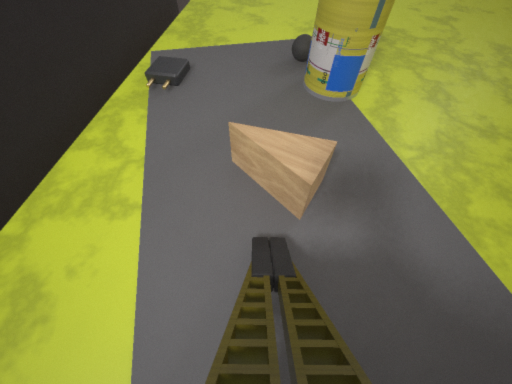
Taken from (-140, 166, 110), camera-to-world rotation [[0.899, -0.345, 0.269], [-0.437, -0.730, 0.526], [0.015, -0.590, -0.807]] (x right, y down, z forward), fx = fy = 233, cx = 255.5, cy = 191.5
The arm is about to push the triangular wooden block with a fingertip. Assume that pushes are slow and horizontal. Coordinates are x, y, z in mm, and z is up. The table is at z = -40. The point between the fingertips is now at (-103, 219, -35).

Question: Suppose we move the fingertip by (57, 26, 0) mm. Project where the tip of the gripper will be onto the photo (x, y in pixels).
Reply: (317, 186)

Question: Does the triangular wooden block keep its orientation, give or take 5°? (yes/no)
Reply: no

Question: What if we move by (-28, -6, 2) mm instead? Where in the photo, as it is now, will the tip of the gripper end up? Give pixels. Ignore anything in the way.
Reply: (232, 270)
